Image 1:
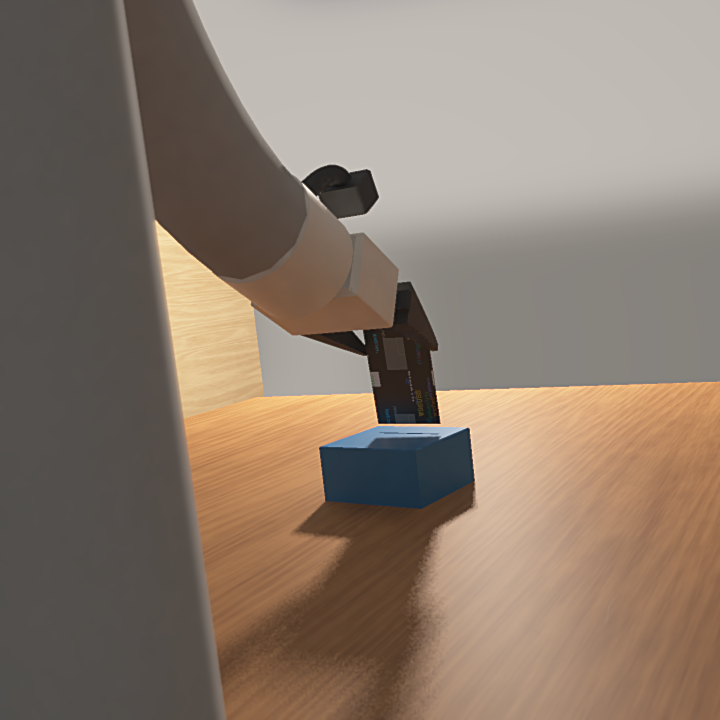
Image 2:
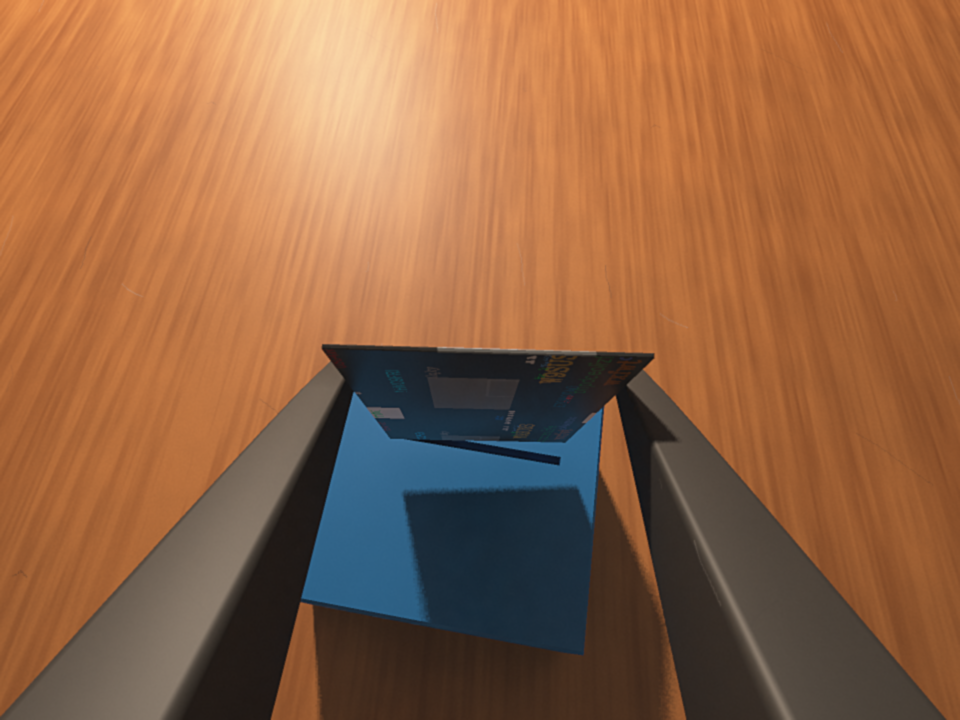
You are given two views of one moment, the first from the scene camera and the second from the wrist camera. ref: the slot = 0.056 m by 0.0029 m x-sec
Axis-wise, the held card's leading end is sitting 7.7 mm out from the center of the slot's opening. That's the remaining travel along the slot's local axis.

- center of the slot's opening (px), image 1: (408, 433)
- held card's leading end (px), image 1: (408, 423)
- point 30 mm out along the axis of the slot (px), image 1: (404, 396)
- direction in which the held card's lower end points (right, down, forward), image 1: [0.16, 0.96, 0.25]
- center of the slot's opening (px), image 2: (473, 446)
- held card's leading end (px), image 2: (478, 439)
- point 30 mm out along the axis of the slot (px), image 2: (472, 412)
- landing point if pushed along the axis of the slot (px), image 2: (478, 447)
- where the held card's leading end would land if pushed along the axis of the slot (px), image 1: (409, 433)
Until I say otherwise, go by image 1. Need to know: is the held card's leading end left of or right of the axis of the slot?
right
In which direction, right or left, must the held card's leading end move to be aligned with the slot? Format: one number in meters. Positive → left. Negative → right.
0.001
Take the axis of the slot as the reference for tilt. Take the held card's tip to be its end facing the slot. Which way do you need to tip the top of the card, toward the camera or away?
away
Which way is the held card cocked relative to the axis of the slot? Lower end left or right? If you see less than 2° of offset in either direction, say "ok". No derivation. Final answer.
right
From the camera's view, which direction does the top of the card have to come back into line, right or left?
Right
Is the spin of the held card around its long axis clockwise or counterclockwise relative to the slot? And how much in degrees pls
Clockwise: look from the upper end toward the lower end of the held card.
9° counterclockwise
